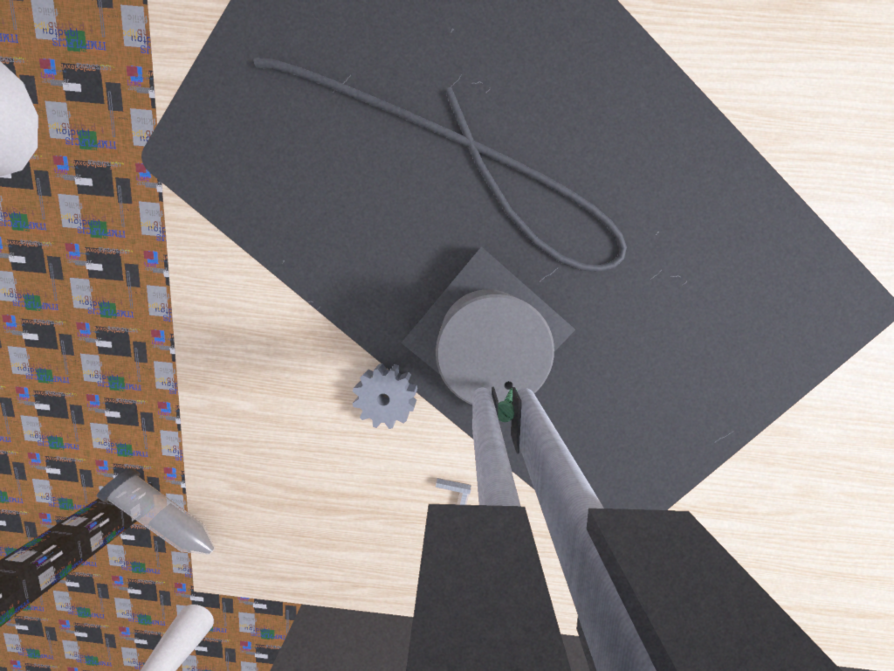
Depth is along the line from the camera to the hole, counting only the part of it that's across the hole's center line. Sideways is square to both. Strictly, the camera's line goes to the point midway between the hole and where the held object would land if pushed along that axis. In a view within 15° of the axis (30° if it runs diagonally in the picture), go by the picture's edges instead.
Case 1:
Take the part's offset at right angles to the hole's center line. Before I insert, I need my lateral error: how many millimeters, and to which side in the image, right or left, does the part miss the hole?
1 mm, right

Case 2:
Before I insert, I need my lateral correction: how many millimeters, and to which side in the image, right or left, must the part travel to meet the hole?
1 mm, left

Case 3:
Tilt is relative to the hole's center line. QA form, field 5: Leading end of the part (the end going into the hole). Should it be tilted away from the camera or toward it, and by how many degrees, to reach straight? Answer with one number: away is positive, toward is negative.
-11°

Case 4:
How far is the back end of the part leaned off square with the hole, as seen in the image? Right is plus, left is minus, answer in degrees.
-13°

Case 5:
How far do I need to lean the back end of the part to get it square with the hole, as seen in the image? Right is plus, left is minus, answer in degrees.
13°

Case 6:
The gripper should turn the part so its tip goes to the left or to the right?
So the tip goes to the left.
